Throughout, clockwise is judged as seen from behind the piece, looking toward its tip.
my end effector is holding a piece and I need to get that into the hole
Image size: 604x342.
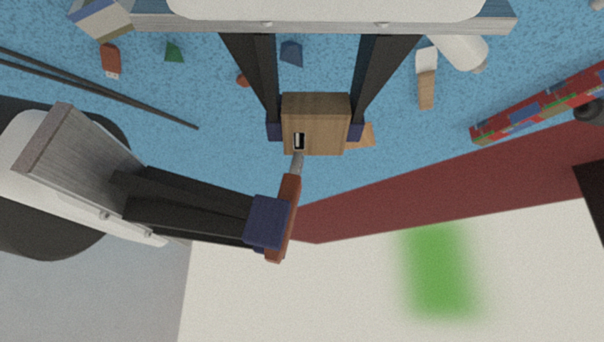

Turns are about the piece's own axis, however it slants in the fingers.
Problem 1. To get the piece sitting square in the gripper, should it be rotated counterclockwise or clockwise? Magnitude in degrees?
0°
